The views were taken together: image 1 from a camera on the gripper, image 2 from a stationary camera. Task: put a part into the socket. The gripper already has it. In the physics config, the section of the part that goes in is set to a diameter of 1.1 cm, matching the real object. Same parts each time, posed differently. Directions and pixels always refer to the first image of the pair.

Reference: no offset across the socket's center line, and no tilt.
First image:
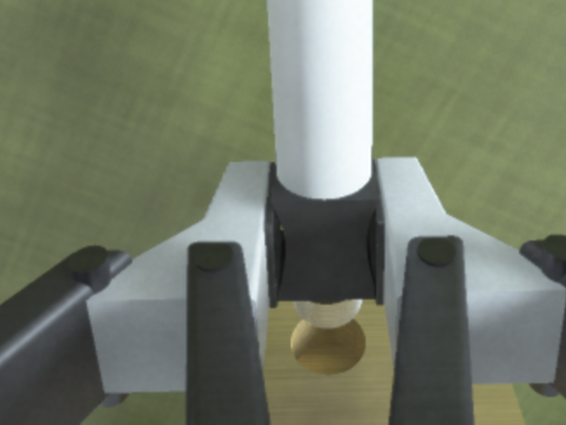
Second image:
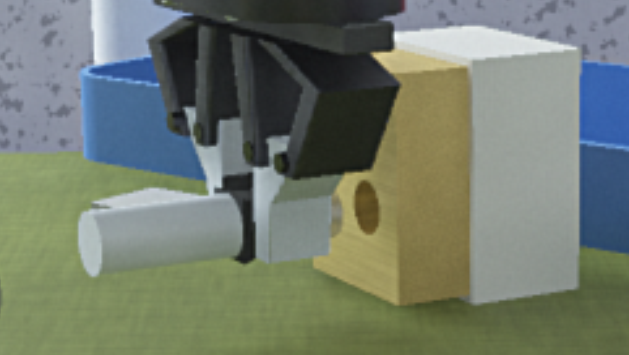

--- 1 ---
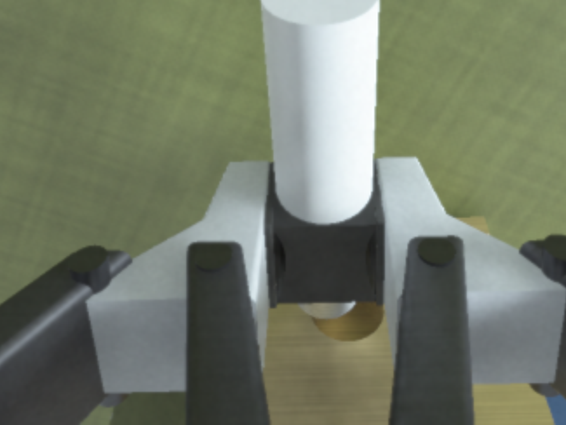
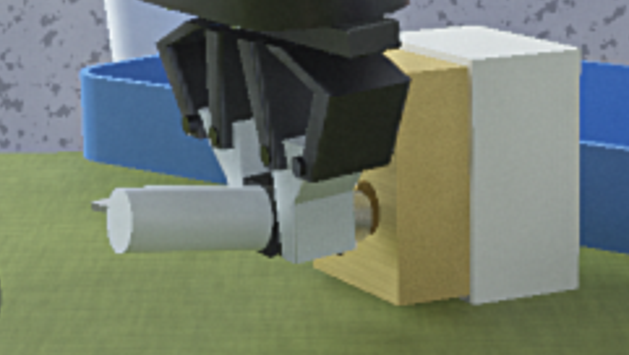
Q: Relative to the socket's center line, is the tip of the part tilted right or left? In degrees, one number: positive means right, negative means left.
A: 0
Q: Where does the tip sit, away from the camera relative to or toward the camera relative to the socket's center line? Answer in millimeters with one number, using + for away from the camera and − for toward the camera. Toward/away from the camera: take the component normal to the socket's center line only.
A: 0.9
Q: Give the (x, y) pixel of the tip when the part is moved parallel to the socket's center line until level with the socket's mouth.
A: [326, 302]

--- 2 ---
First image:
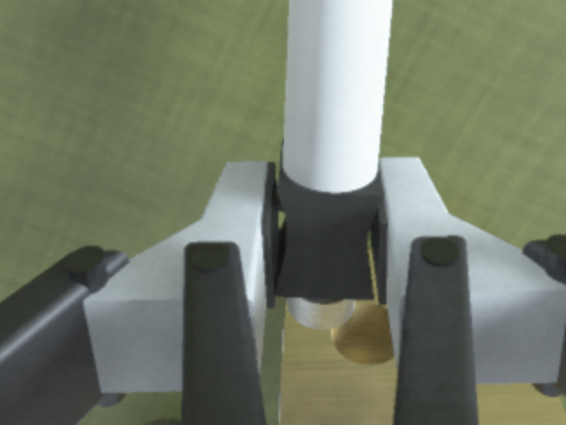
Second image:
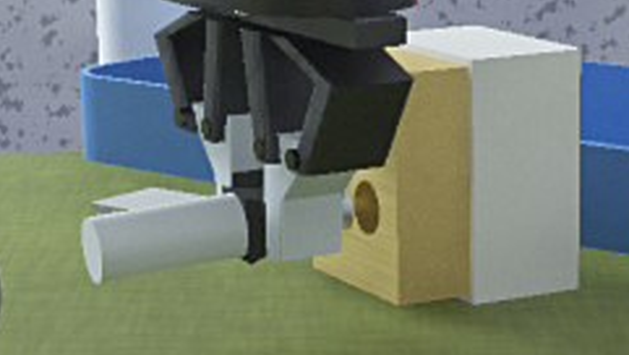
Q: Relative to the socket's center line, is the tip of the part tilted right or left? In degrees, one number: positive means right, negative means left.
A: -4
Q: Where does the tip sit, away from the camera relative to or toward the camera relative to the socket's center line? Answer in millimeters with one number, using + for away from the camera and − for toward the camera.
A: -3.3
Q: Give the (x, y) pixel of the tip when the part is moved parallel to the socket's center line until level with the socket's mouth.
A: [322, 349]

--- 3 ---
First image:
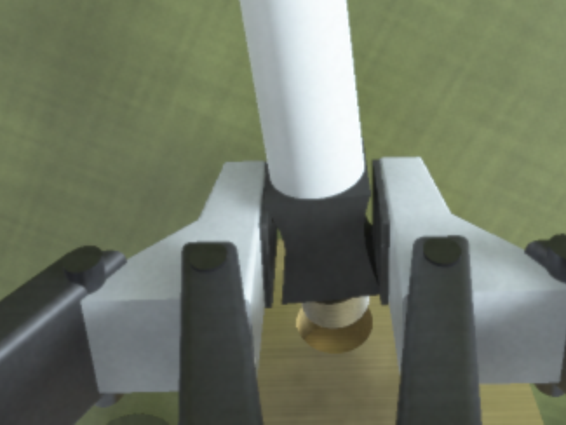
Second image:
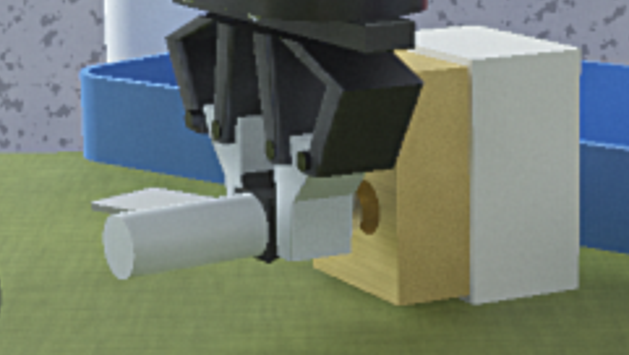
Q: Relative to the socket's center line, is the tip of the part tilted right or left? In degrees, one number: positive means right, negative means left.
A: 5
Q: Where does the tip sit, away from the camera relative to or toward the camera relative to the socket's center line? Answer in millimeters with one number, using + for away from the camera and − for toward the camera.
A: -0.3
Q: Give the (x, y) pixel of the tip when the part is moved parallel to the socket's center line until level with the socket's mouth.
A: [335, 322]

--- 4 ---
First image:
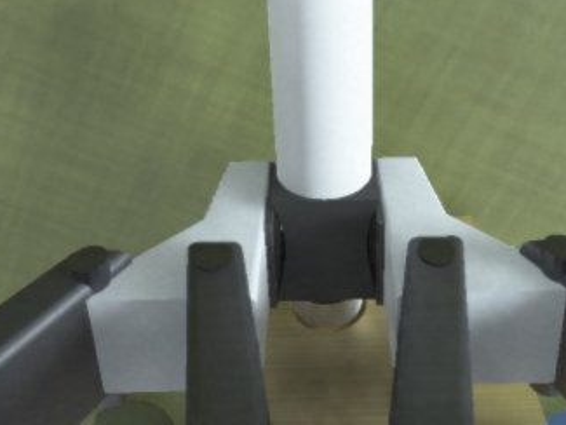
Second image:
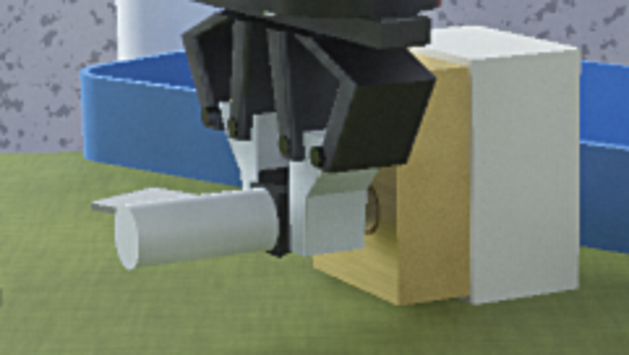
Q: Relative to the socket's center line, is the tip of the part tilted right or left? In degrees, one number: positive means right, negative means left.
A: 0
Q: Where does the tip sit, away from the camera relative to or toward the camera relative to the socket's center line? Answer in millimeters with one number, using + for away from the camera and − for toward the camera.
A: -0.4
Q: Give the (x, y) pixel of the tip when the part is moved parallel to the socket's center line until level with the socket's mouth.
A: [327, 302]
